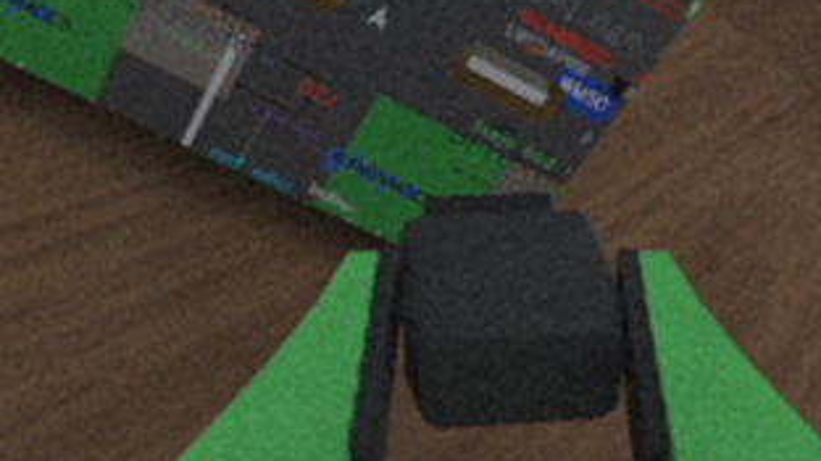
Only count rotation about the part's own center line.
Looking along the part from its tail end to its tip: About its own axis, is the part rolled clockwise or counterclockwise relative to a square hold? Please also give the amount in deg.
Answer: 1 degree clockwise
